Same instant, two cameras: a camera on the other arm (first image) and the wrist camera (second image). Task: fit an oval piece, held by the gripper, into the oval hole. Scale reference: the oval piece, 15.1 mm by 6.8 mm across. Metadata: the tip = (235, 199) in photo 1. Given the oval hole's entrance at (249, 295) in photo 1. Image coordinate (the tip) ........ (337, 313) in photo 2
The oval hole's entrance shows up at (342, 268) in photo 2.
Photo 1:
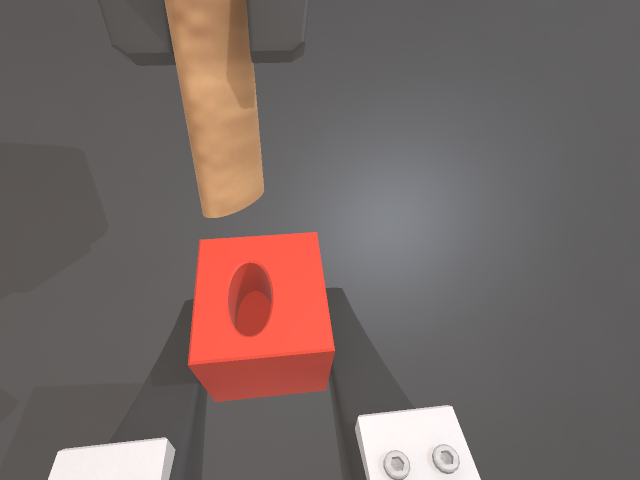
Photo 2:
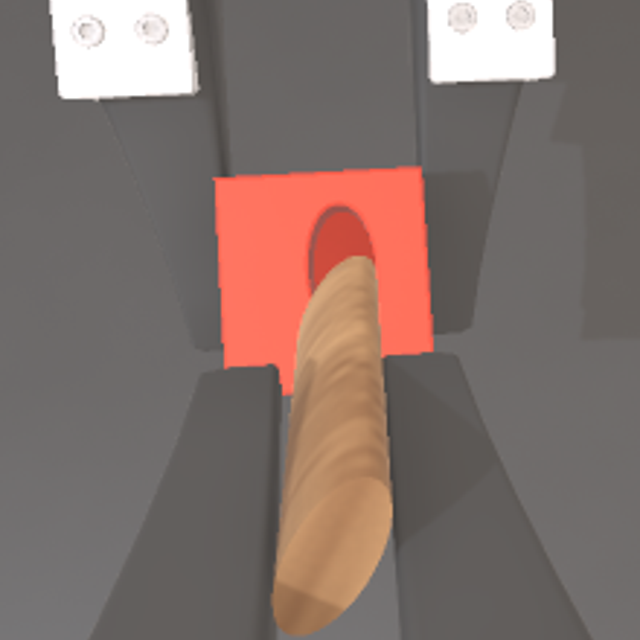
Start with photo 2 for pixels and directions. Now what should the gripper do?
Swing the oval piece's rear end 24° up in the image, pivoting on its tip. Turn it 28° counterclockwise, as seen from its rear end. Move the oval piece 5 mm up in the image. Then guide it straight in.

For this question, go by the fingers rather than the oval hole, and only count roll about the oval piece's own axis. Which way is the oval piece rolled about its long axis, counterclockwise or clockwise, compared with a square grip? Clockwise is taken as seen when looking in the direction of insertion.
clockwise
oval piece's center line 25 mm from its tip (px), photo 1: (212, 21)
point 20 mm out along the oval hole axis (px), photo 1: (236, 236)
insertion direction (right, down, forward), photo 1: [-0.03, 0.59, 0.81]
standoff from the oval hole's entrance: 23 mm
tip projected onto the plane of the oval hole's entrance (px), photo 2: (343, 310)
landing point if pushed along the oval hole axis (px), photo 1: (250, 273)

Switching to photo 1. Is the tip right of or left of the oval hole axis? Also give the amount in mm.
right, 1 mm

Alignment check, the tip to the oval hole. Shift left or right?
left

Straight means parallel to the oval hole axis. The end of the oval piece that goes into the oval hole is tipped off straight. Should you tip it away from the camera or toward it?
away

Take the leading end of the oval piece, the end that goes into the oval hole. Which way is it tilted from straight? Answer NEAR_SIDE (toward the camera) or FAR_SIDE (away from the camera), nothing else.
NEAR_SIDE
